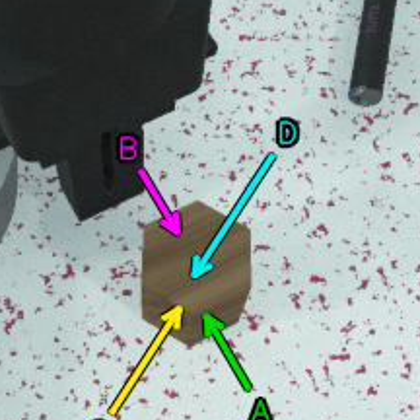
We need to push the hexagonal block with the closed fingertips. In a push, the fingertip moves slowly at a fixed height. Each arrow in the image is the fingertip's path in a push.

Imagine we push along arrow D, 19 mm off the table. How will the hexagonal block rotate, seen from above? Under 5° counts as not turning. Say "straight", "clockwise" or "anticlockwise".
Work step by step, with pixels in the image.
The push goes from (272, 156) to (194, 274).
In the image, it goes mostly down.
The center of mass is at (193, 276).
The push's line passes through the center of mass.
Pushing down, through the center of mass, slides it with almost no turn.
Answer: straight
